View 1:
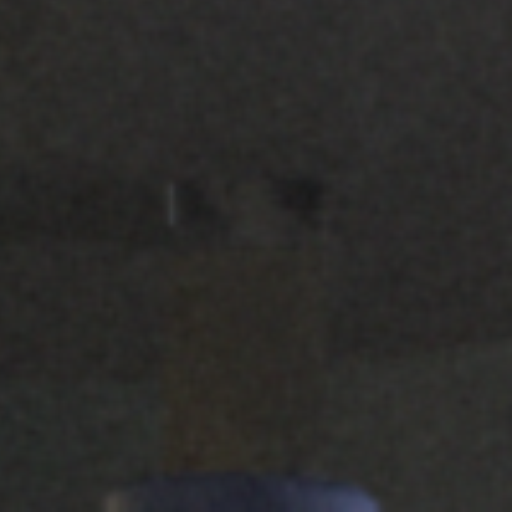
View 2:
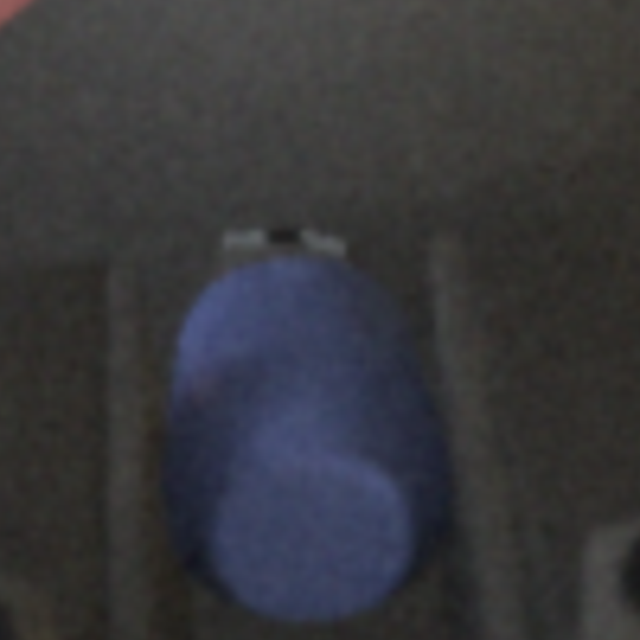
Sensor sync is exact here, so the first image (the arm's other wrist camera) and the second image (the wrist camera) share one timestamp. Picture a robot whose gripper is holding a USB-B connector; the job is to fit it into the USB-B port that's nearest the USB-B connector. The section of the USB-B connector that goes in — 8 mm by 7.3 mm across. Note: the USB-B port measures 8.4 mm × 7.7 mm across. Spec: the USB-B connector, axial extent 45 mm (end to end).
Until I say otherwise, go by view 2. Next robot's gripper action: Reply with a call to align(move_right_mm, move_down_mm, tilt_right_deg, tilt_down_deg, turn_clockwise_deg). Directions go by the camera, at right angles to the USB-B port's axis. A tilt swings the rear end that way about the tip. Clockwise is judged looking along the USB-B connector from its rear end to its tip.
align(0.0, 0.0, 0, 0, 0)
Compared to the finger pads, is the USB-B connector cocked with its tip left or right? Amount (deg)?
0°
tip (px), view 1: (246, 276)
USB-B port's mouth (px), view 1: (249, 213)
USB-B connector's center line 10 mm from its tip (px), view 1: (242, 462)
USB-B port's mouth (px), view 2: (290, 298)
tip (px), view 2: (291, 309)
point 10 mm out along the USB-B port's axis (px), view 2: (293, 333)
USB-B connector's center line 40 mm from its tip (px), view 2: (309, 505)
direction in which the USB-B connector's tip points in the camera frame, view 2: [-0.02, -0.03, 1.00]
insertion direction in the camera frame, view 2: [-0.02, -0.03, 1.00]
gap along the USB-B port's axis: 4 mm
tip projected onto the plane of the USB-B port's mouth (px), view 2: (290, 297)
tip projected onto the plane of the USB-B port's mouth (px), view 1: (248, 213)
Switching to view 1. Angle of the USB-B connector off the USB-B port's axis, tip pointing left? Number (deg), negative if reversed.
0
